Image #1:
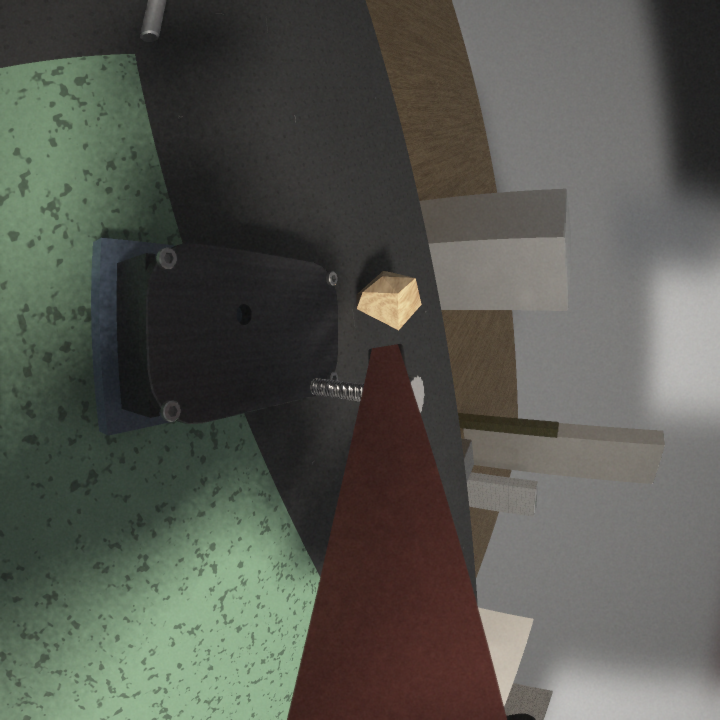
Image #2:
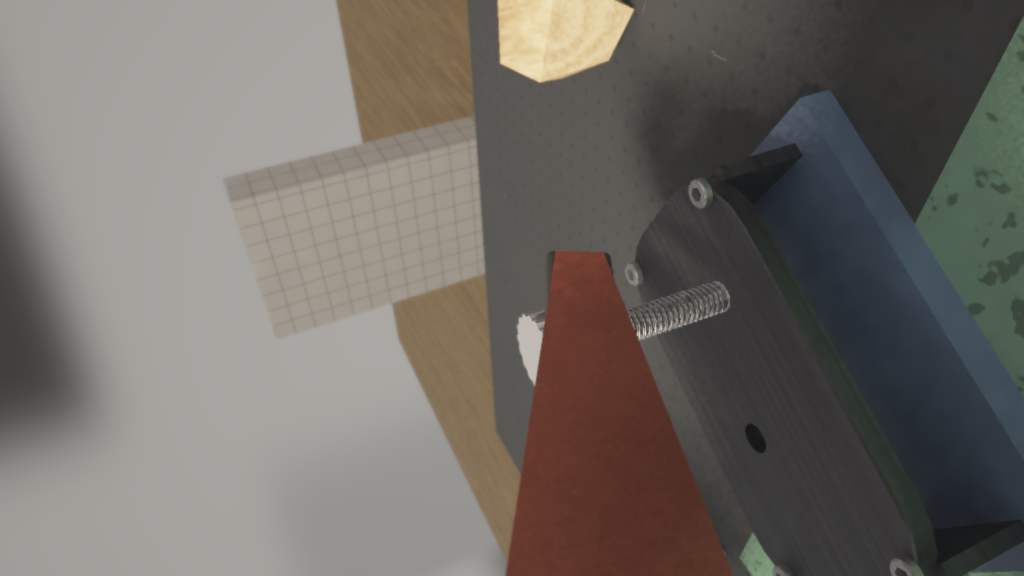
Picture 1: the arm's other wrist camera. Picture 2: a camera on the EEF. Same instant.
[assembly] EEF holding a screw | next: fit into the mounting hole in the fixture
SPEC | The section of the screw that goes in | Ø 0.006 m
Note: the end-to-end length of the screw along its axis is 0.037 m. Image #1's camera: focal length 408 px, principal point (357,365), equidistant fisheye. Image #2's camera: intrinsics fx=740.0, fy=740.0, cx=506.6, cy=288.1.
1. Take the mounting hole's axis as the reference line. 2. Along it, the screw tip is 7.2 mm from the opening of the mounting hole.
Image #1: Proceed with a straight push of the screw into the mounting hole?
Not yet. Move the screw 22.1 mm toward the top of the picture and 27.3 mm to the near side. Then push it straight in.
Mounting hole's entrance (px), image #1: (244,314)
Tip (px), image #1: (314,386)
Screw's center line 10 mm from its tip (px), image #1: (339,389)
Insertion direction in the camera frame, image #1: [-0.85, -0.05, 0.52]
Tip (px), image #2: (720,296)
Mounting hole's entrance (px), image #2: (755,438)
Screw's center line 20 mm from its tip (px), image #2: (624,327)
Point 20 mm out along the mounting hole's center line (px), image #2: (672,474)
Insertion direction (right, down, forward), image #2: [0.91, -0.30, 0.29]
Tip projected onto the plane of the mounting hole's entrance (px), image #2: (753,284)
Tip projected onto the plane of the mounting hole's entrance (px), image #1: (298,384)
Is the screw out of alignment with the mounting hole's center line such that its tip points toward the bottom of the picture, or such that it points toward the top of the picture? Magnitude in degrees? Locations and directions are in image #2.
Down, 1.5°
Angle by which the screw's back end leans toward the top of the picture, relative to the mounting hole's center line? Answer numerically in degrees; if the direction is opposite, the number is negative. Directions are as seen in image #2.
1.5
